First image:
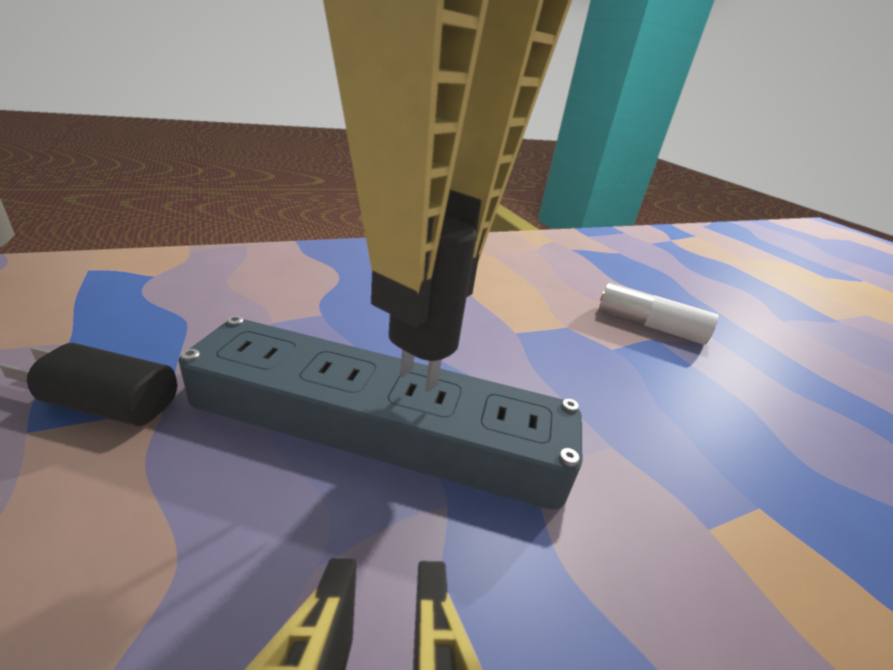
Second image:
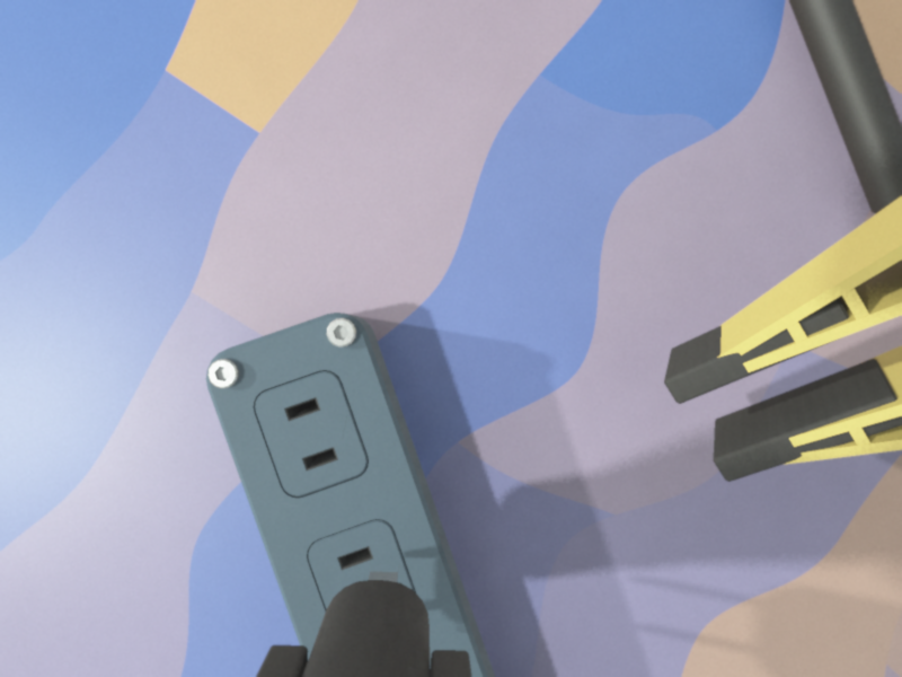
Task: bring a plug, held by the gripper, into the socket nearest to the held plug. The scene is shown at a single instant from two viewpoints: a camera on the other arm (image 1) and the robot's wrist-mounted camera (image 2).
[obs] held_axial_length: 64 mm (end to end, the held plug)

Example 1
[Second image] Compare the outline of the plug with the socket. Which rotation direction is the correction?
Counterclockwise
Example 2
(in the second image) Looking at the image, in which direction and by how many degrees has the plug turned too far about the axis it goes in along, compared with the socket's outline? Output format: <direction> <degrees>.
clockwise 22
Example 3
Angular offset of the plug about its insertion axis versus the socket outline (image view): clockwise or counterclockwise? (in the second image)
clockwise
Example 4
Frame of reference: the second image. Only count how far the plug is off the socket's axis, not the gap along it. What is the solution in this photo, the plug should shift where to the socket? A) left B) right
A
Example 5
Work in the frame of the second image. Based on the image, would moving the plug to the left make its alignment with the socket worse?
No
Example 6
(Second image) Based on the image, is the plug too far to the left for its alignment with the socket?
No
